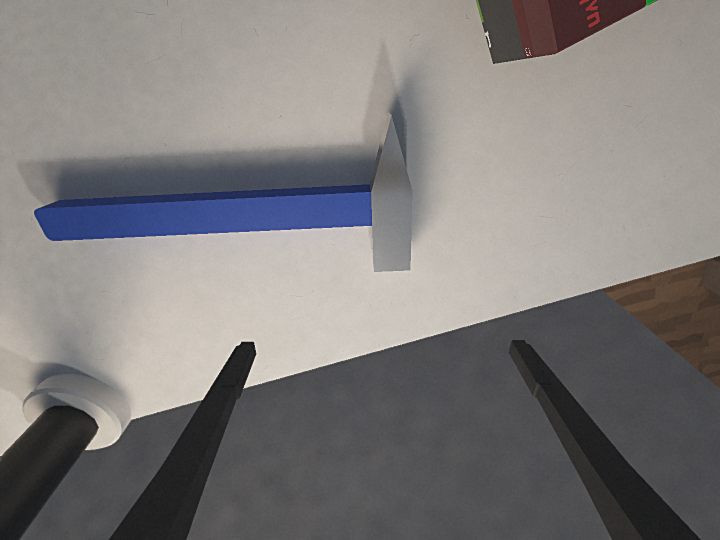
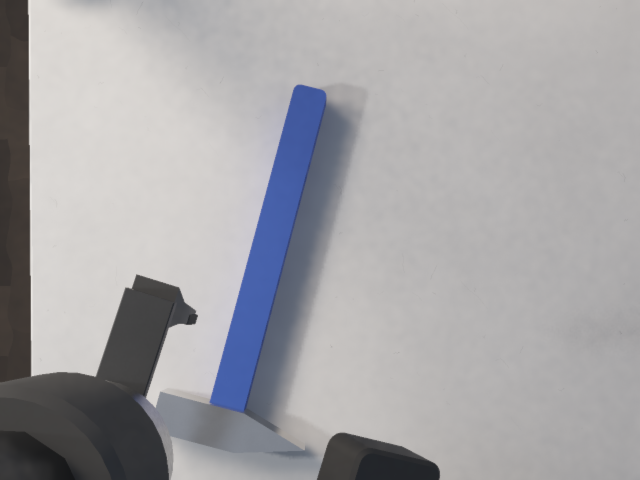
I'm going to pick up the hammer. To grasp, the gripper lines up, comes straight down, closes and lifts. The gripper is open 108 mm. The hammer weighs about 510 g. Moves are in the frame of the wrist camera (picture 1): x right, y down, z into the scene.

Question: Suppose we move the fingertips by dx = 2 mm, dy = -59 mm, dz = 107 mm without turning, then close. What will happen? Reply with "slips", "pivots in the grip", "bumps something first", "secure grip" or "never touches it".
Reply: secure grip
